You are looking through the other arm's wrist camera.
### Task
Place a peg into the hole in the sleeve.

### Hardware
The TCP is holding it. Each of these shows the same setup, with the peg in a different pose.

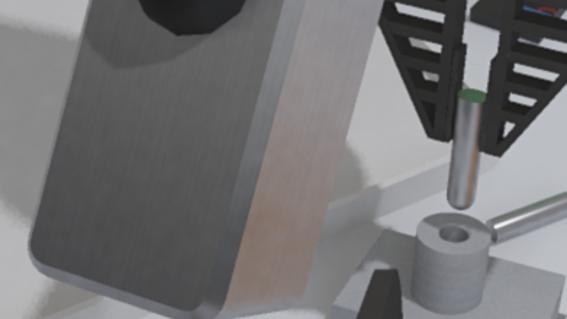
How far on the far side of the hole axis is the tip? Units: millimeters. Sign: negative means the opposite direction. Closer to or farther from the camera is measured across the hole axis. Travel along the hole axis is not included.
1.9
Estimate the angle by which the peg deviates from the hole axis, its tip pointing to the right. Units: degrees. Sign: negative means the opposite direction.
0
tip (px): [459, 208]
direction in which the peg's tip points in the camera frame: [-0.11, 0.83, 0.55]

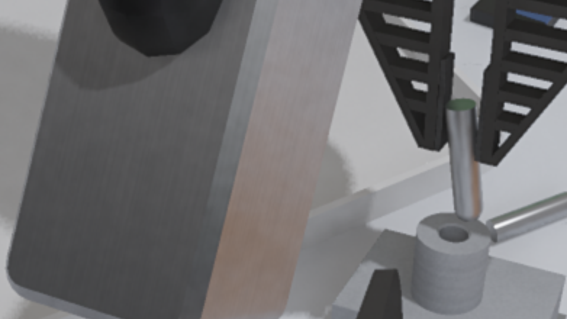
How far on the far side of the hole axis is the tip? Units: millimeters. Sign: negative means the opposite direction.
-0.1
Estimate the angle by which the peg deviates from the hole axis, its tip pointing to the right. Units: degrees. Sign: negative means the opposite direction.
10
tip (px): [469, 219]
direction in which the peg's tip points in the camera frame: [0.06, 0.86, 0.51]

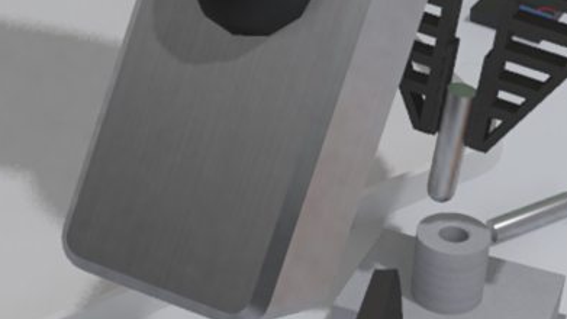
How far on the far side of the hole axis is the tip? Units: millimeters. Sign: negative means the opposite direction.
3.5
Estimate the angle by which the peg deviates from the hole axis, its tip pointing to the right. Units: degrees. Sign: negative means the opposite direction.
-5
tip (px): [438, 200]
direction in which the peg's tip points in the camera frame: [-0.20, 0.80, 0.56]

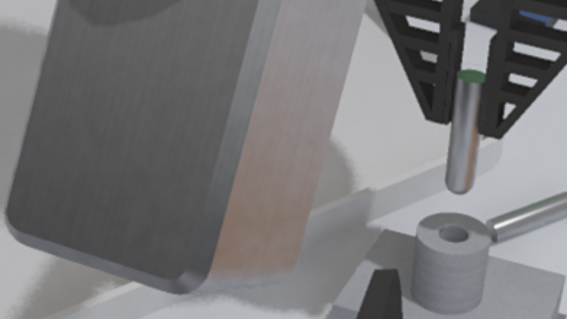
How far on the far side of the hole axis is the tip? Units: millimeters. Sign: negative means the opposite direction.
0.0
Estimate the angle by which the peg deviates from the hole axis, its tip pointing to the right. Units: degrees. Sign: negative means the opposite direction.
0
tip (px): [458, 192]
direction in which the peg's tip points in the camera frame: [-0.12, 0.83, 0.55]

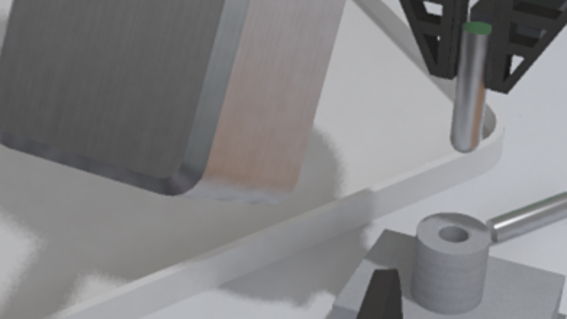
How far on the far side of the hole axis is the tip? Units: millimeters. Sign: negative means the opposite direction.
0.0
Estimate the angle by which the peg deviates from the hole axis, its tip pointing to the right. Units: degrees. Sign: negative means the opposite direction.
0
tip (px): [463, 151]
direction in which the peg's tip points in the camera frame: [-0.11, 0.83, 0.55]

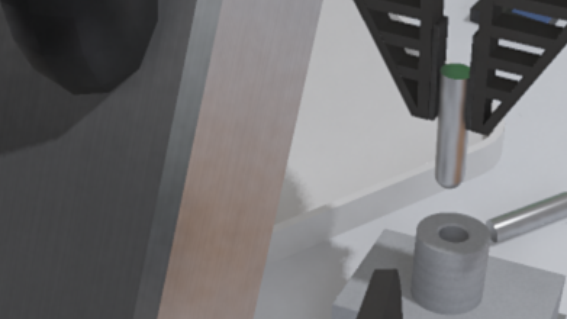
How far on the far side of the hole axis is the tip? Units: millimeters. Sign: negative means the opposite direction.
-3.5
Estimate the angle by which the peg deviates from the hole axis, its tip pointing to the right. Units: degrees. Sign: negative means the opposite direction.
2
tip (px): [449, 185]
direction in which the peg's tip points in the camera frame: [-0.08, 0.78, 0.62]

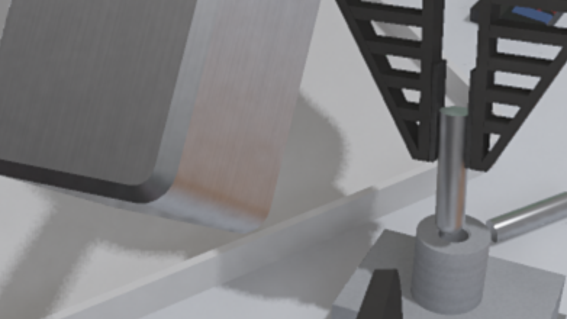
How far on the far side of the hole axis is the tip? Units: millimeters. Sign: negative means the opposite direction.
-5.5
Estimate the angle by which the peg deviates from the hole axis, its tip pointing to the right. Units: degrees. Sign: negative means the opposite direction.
3
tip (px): [449, 232]
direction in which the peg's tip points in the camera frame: [-0.06, 0.90, 0.42]

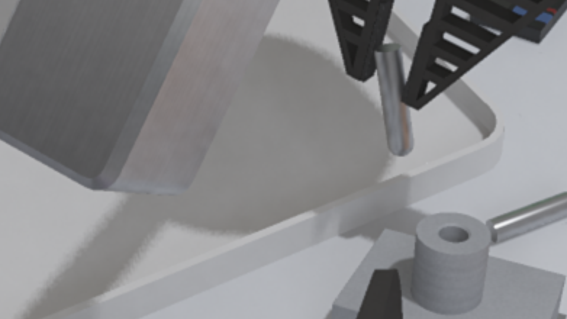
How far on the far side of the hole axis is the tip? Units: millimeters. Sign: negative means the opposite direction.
31.0
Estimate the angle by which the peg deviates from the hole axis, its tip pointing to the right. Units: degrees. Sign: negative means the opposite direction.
12
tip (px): [402, 155]
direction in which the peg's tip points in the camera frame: [0.09, 0.87, 0.49]
